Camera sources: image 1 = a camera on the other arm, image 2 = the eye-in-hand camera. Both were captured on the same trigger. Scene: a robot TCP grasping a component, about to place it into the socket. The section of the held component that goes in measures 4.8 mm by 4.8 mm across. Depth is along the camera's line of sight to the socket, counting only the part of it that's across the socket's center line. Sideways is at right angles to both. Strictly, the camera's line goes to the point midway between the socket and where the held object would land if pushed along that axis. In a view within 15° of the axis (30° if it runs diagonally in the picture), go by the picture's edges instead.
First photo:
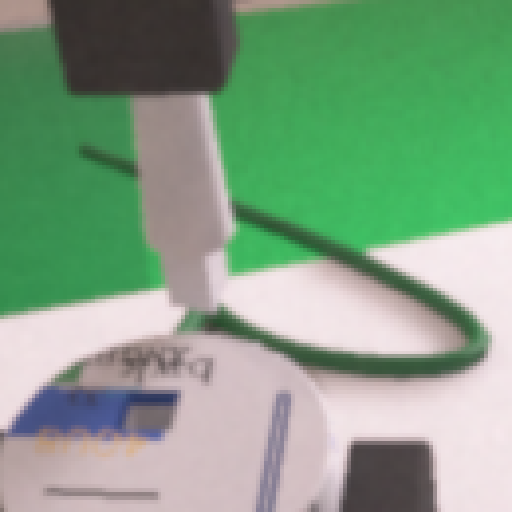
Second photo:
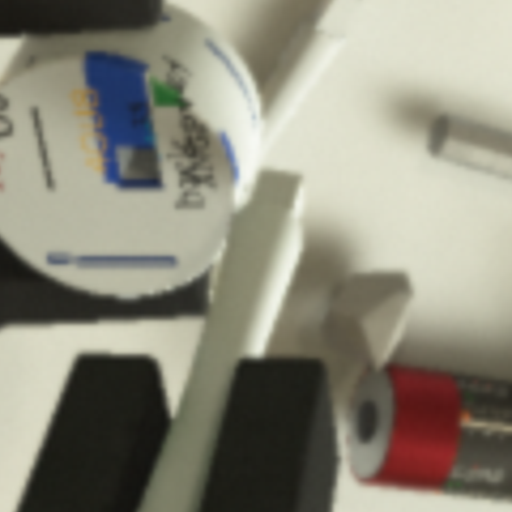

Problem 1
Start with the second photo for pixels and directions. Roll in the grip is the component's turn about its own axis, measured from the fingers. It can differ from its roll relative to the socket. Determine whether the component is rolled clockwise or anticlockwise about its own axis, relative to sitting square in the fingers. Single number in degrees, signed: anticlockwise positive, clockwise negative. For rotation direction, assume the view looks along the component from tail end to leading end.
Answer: -9
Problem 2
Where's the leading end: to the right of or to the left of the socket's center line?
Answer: right
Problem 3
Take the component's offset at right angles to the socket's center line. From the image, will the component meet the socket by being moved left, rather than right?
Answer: Yes
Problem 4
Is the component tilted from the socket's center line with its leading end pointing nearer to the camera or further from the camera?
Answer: nearer
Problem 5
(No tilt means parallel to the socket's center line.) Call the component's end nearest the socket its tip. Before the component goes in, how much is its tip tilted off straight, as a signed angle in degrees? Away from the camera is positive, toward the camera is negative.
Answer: -3°
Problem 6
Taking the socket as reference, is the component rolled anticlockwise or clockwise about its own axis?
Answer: clockwise
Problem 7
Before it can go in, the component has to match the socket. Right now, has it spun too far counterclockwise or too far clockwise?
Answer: clockwise
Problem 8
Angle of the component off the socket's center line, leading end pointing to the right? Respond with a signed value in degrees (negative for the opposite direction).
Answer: 1
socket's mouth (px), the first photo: [148, 410]
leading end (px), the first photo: [200, 294]
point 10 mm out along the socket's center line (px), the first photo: [127, 331]
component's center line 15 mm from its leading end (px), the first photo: [181, 178]
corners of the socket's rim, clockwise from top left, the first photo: [126, 389], [181, 390], [171, 432], [114, 430]
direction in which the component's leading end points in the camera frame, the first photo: [-0.03, 0.82, 0.57]
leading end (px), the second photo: [281, 187]
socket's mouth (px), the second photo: [136, 168]
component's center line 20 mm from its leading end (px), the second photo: [243, 306]
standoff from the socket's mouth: 0.3 mm
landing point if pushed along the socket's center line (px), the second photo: [281, 185]
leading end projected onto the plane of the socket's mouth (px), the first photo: [200, 297]
